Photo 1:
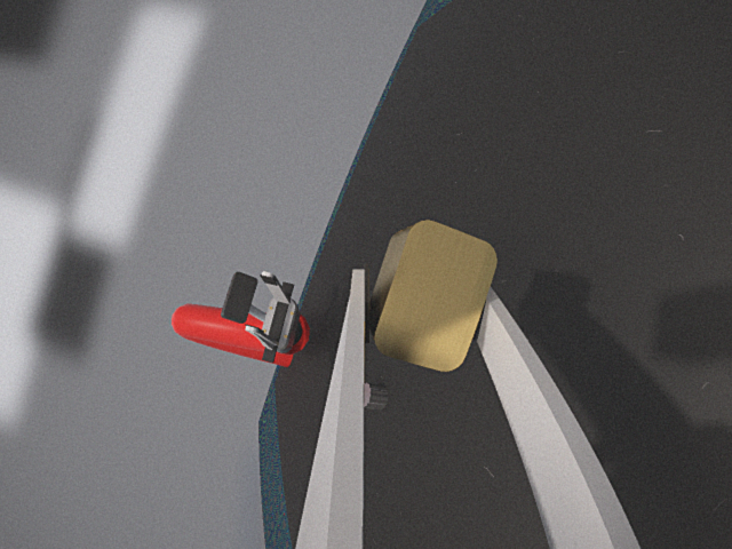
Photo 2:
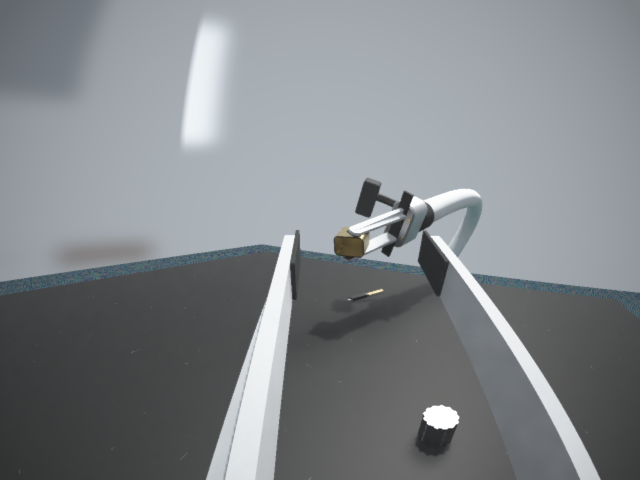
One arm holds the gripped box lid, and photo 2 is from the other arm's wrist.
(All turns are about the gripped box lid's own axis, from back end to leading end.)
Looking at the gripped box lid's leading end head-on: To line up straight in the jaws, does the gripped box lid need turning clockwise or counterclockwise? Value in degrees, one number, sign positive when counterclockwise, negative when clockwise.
-19
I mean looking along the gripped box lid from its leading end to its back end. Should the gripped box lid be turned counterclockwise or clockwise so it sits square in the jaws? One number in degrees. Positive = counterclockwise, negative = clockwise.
-19
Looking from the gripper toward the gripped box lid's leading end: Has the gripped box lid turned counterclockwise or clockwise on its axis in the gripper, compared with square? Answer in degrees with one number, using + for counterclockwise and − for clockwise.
-19
